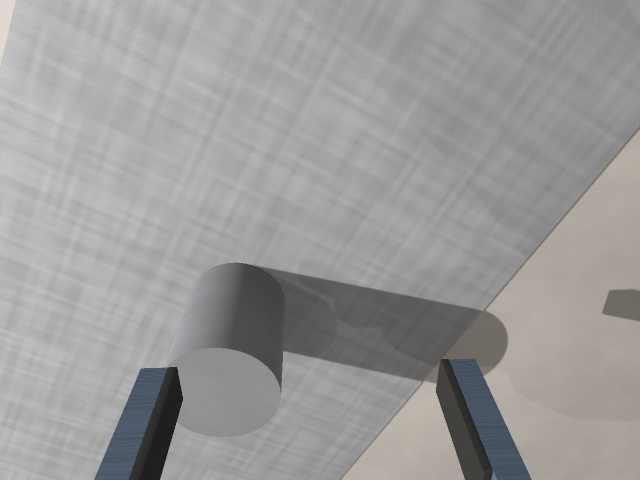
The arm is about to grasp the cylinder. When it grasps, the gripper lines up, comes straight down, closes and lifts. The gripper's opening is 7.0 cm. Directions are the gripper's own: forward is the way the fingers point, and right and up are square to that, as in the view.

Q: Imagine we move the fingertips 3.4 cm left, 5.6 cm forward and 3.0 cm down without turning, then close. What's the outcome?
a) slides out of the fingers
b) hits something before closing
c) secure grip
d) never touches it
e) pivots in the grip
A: c

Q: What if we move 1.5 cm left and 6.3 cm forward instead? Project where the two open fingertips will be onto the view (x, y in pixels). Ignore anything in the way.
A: (178, 264) and (359, 260)

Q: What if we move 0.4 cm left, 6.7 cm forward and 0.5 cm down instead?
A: (210, 269) and (385, 265)

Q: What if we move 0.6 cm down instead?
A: (183, 399) and (435, 391)

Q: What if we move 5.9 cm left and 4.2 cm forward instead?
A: (34, 297) and (238, 292)

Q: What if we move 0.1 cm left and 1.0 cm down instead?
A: (181, 409) and (429, 401)

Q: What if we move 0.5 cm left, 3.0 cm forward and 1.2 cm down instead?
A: (190, 342) and (396, 336)

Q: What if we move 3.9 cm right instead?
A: (322, 378) and (575, 370)
